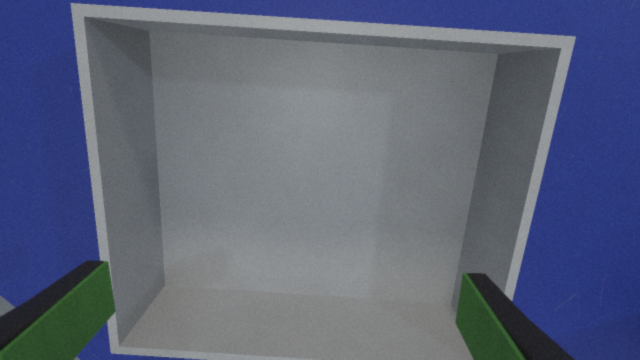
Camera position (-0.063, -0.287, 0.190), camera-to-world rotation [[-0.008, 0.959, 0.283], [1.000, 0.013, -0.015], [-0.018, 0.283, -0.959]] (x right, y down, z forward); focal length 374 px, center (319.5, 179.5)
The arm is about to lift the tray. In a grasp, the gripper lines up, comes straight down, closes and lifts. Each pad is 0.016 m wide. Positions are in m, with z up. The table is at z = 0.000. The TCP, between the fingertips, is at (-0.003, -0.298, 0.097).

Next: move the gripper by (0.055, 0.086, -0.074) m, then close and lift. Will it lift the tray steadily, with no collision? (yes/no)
yes
